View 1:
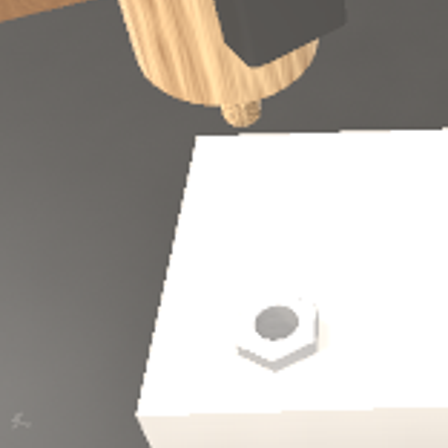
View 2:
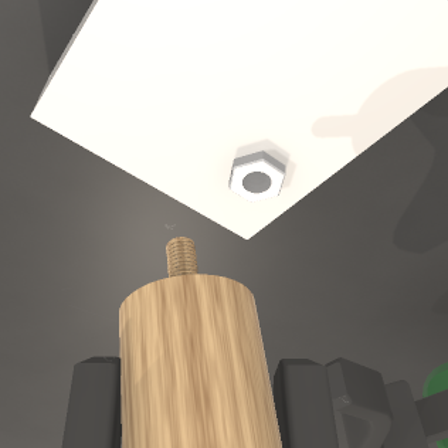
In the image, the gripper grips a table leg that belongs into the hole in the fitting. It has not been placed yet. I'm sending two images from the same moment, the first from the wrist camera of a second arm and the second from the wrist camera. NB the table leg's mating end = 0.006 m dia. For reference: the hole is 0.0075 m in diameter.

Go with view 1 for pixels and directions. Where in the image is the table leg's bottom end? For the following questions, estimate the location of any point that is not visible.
(242, 112)

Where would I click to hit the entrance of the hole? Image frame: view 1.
(276, 322)

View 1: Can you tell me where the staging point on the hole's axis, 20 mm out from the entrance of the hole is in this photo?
(259, 238)

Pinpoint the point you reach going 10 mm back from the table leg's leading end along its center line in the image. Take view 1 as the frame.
(233, 66)

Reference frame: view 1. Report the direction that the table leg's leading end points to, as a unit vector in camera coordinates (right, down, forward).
[-0.04, 0.52, 0.85]

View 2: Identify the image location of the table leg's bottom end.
(180, 244)

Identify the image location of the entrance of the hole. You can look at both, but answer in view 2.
(256, 182)

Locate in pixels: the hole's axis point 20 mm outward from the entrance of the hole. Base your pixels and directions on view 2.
(257, 241)

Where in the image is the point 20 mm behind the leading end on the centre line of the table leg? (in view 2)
(189, 332)

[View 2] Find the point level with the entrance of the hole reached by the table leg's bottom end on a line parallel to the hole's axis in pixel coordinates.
(191, 153)

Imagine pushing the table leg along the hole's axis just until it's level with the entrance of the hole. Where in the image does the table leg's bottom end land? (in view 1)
(267, 243)

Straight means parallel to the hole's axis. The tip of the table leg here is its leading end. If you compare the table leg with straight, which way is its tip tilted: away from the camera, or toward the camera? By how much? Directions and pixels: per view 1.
Away from the camera, 11 degrees

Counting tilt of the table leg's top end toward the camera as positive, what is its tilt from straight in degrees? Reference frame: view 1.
11°

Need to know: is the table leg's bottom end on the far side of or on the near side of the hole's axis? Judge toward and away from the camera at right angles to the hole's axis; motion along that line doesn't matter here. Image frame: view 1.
far side

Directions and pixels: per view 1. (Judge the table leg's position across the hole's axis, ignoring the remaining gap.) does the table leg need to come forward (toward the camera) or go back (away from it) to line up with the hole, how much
forward, 18.5 mm

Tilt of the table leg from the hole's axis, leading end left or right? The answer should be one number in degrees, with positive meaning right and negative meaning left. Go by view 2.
-10

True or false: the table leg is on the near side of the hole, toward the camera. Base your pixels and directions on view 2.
True

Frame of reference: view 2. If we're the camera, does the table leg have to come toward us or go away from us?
away from us
